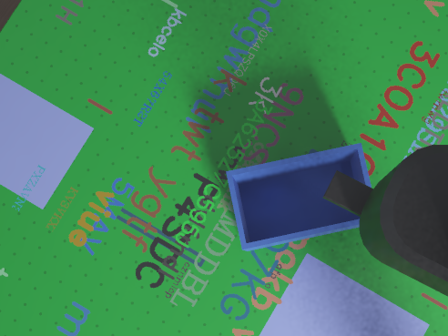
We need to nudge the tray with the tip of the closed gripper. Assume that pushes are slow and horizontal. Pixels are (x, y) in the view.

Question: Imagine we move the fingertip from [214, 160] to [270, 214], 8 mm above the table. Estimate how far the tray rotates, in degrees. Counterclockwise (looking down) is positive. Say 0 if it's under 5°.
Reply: 40
